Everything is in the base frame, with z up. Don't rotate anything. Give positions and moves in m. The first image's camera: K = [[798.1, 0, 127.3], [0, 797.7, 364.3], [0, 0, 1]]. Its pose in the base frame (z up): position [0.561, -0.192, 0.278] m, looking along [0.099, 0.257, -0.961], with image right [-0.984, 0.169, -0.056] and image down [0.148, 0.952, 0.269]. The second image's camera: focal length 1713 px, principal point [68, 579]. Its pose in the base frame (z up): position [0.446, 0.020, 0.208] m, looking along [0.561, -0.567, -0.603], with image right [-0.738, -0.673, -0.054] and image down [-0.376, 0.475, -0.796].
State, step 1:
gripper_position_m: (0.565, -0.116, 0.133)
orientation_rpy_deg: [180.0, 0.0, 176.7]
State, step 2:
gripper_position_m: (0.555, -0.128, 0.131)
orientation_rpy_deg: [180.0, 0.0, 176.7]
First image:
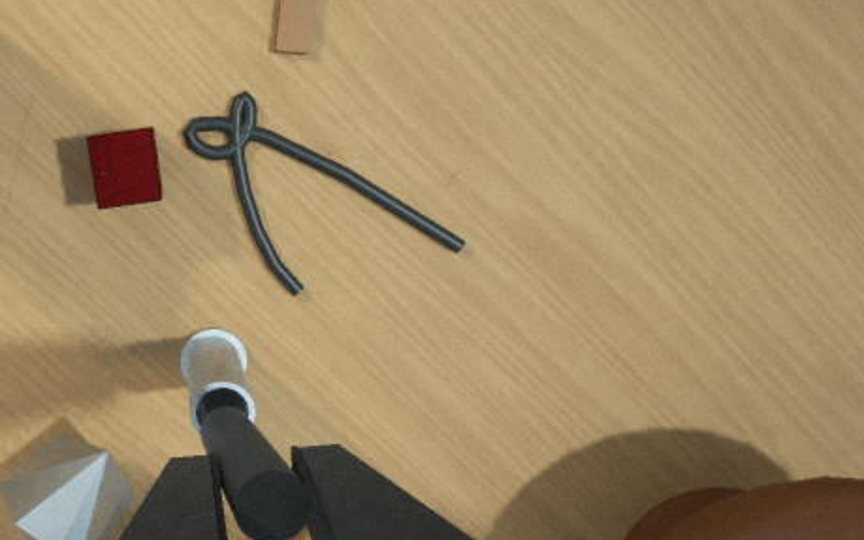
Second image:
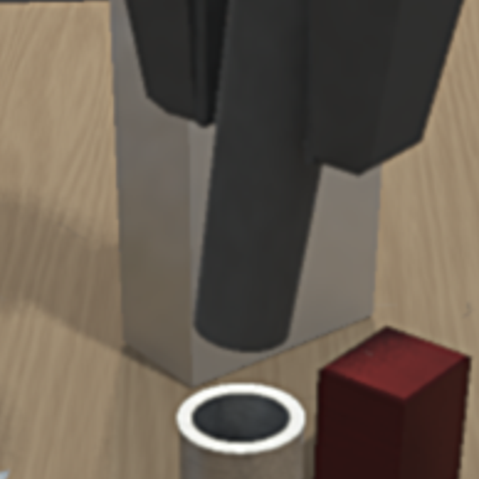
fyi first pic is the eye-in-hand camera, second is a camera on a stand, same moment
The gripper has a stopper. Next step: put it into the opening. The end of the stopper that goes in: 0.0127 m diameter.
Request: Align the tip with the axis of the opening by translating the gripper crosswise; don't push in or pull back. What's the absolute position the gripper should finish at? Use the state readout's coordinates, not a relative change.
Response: (0.555, -0.128, 0.131)
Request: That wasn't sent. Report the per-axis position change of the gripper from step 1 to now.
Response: (-0.010, -0.012, -0.002)
